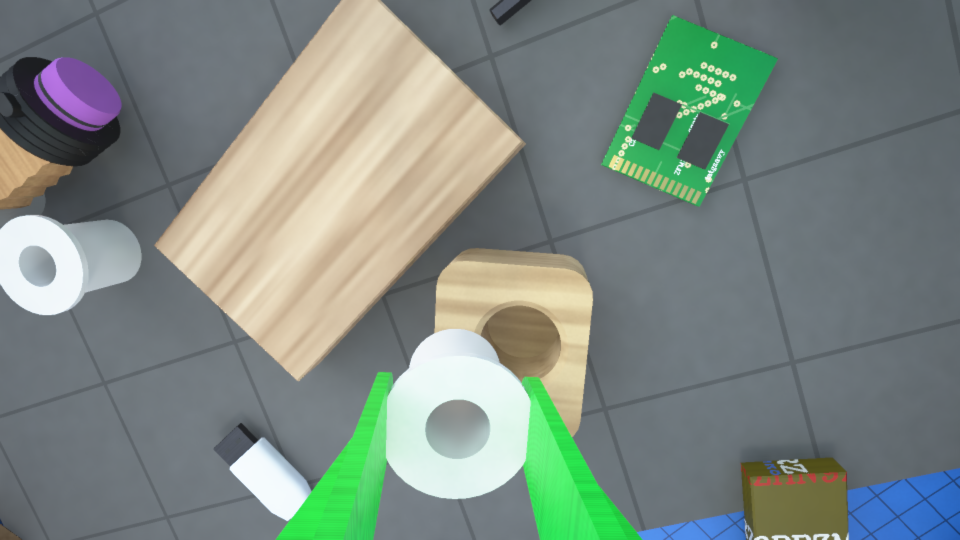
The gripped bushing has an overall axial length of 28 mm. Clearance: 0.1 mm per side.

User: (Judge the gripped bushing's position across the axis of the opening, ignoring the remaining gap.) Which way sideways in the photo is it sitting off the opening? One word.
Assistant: left

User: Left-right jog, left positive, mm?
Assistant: -14.3 mm

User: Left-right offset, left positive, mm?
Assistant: 14.3 mm

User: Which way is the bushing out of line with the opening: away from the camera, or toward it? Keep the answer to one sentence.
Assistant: It is out of line away from the camera.

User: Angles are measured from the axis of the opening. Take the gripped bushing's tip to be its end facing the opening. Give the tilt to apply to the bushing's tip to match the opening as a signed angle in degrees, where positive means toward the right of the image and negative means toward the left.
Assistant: +11°

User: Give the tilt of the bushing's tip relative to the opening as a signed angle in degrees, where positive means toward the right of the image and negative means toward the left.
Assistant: -11°
